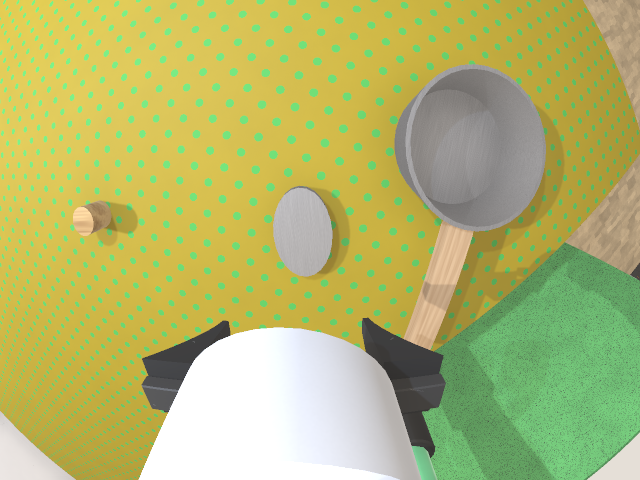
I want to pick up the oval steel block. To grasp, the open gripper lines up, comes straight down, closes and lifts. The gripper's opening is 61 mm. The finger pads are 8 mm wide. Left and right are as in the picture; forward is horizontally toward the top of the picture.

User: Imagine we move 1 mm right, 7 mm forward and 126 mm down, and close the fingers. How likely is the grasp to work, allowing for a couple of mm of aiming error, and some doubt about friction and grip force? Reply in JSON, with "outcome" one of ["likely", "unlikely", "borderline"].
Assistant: {"outcome": "likely"}
